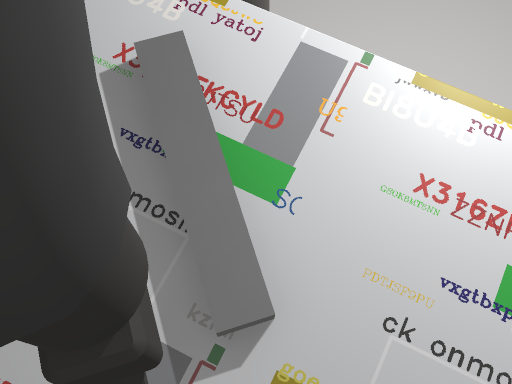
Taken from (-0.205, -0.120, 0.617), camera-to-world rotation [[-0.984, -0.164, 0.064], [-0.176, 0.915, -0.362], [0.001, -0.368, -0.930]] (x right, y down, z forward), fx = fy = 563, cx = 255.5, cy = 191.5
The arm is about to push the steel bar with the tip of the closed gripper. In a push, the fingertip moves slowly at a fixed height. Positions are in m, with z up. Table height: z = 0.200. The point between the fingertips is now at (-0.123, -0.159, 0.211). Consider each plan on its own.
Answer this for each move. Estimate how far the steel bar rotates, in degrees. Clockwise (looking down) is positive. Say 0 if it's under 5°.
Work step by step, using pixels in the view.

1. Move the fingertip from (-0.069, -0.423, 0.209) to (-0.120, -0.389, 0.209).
Center of mass: (198, 170)
Path: (163, 23) to (213, 63)
Looking along the push, its line passes 0.079 m left of the center of mass.
Pushing on the left turns it clockwise.
Answer: 10

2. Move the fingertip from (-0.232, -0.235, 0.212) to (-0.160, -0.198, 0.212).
Center of mass: (198, 170)
Path: (318, 256) to (212, 289)
Looking along the push, its line passes 0.095 m left of the center of mass.
Pushing on the left turns it clockwise.
Answer: 14

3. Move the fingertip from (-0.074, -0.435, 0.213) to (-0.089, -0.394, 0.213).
Center of mass: (198, 170)
Path: (171, 10) to (177, 50)
Looking along the push, its line passes 0.002 m right of the center of mass.
That leaves almost no lever to turn it.
Answer: 0

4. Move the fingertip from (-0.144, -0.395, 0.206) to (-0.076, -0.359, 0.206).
Center of mass: (198, 170)
Path: (241, 64) to (154, 87)
Looking along the push, its line passes 0.087 m right of the center of mass.
Pushing on the right turns it counterclockwise.
Answer: -15

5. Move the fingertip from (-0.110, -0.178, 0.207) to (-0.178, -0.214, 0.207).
Center of mass: (198, 170)
Path: (139, 304) to (241, 273)
Looking along the push, its line passes 0.089 m right of the center of mass.
Pushing on the right turns it counterclockwise.
Answer: -12

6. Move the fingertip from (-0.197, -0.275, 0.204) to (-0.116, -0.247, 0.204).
Center of mass: (198, 170)
Path: (280, 203) to (171, 218)
Looking along the push, its line passes 0.035 m left of the center of mass.
Pushing on the left turns it clockwise.
Answer: 23
